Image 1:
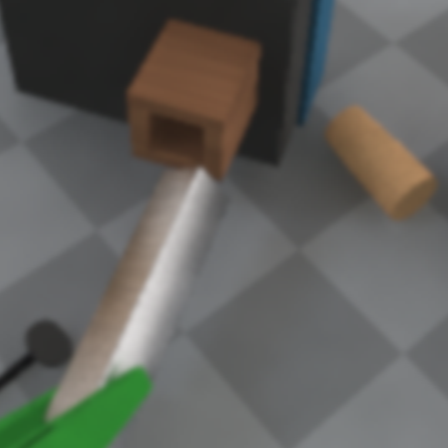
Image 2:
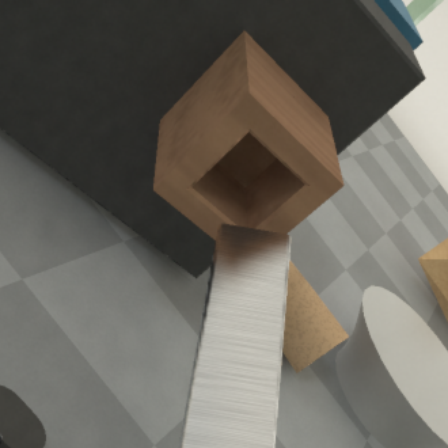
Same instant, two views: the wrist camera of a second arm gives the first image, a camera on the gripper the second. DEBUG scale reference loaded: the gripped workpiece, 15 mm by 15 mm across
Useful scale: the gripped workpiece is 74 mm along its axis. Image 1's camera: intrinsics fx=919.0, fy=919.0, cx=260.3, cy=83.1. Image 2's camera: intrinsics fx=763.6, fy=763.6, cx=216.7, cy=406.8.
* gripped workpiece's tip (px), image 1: (196, 185)
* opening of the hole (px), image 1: (175, 139)
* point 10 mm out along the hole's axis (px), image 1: (162, 166)
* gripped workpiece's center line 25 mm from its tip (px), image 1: (160, 264)
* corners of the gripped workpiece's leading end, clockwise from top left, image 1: (161, 171), (200, 168), (232, 199), (193, 201)
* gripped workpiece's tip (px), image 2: (249, 257)
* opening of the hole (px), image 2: (248, 187)
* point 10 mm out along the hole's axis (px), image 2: (250, 214)
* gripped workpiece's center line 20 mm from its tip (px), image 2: (240, 324)
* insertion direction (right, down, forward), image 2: [-0.01, -0.72, 0.69]
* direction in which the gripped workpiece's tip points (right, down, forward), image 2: [0.11, -0.76, 0.63]
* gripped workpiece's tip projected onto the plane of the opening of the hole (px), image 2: (248, 239)
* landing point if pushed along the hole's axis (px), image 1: (205, 167)

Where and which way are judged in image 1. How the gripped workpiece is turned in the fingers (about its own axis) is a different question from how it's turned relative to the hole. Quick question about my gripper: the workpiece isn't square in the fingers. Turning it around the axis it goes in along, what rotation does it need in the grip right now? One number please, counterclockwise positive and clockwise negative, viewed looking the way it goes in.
7°

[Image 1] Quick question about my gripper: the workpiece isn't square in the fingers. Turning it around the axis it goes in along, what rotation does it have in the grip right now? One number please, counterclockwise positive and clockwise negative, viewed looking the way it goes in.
-7°

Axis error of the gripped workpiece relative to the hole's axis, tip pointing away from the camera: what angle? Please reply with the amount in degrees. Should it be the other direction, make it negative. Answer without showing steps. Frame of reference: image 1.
-8

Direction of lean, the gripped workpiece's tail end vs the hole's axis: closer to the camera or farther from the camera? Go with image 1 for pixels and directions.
farther

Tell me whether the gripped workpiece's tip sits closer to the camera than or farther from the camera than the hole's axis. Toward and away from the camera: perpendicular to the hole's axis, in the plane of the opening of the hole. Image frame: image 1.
farther

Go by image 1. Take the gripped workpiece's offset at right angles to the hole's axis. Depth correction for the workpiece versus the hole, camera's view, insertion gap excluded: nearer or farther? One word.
nearer
